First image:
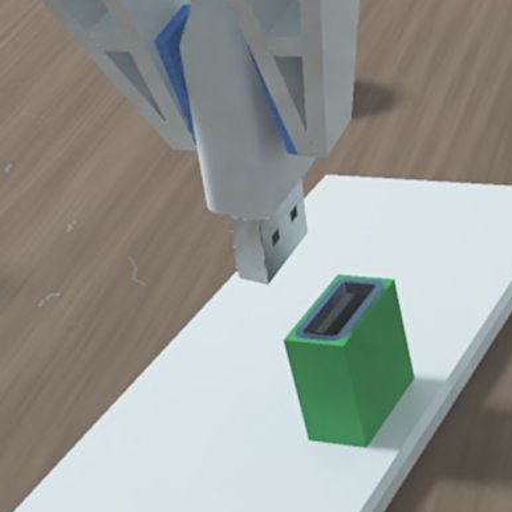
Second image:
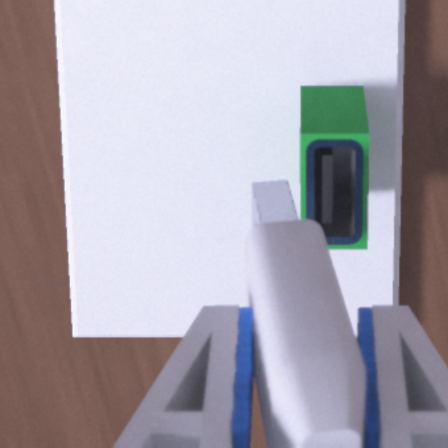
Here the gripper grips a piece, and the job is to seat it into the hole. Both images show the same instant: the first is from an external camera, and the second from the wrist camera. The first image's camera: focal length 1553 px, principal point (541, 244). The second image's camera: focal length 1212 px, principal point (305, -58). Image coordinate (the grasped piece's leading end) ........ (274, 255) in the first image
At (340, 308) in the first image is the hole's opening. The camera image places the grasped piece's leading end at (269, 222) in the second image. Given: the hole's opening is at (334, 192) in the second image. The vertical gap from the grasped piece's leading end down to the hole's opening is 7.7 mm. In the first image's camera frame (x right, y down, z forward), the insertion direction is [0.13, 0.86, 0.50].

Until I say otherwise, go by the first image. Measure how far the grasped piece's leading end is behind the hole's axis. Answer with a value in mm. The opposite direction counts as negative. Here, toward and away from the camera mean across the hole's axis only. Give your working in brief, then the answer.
The first image: leading end at (274, 255), hole at (340, 308)
The second image: leading end at (269, 222), hole at (334, 192)
Let g be the gap along the axis, d the offset away from the first image's camera, and s the offset to the right in the first image
s ≈ -6.9 mm
In the first image it looks 8.8 mm out along the axis: 0.86 g + 0.52 d + 0.01 s = 8.8
In the second image it looks 3.2 mm out along the axis: 0.44 g - 0.77 d - 0.46 s = 3.2
Solving: g = 7.7 mm, d = 4.4 mm
Answer: 4.4

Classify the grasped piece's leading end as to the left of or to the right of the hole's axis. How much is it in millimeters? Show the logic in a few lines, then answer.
Leading end at (274, 255), hole at (340, 308)
Gap along the axis ≈ 7.7 mm
Pushed straight in, it lands at (286, 304)
Its miss has a component of 51.4 px to the left
Scale that way ≈ 7.49 px/mm
Offset = 51.4 / 7.49 = 6.9 mm
Answer: 6.9 mm left

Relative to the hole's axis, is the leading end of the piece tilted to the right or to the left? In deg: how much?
5° left

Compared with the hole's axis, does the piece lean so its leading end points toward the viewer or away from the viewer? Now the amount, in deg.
10° away
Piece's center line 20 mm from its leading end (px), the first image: (256, 132)
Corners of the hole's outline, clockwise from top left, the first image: (343, 281), (377, 284), (336, 336), (301, 333)
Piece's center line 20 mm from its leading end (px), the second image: (294, 324)
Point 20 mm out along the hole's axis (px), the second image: (338, 272)
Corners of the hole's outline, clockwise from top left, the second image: (314, 147), (355, 147), (354, 237), (313, 237)
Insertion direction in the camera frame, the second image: [0.00, -0.25, 0.97]
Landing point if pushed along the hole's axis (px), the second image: (271, 193)

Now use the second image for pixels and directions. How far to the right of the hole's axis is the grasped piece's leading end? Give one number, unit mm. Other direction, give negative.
-8.2
